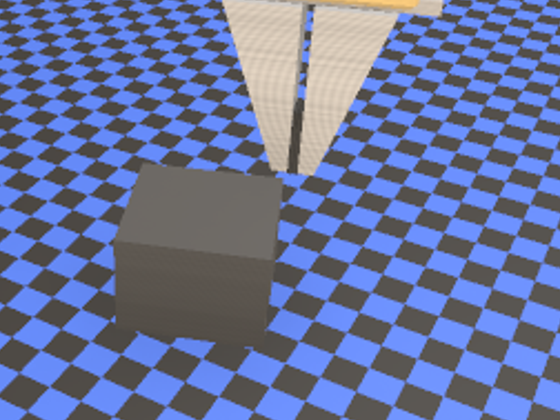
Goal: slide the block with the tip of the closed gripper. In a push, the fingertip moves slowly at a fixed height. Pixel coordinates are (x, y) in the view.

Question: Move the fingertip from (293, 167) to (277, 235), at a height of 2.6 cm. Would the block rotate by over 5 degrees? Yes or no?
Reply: Yes

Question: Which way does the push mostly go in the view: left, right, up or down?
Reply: down
